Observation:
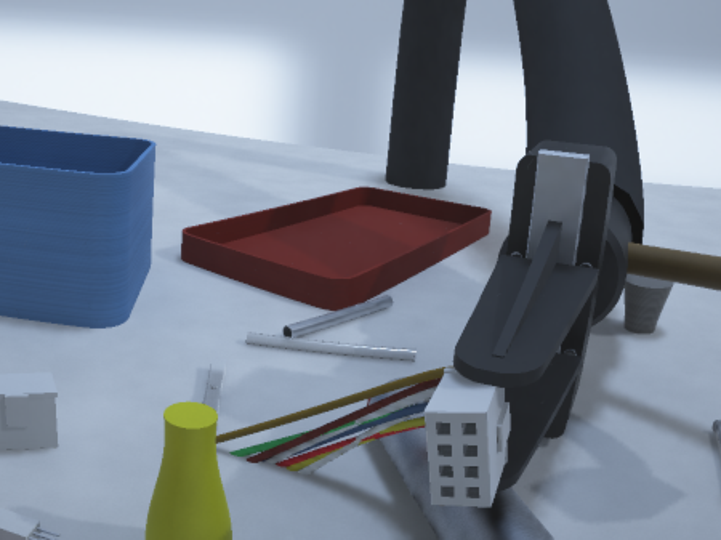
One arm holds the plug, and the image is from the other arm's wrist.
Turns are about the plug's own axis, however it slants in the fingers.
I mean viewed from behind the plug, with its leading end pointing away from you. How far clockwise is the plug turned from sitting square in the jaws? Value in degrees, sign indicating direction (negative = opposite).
12
